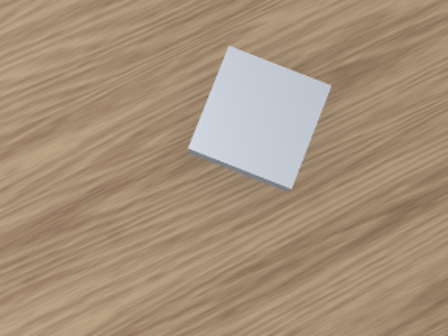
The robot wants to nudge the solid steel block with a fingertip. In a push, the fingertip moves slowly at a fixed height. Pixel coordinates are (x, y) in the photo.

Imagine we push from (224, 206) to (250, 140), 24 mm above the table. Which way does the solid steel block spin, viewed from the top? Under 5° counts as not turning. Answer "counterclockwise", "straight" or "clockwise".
straight
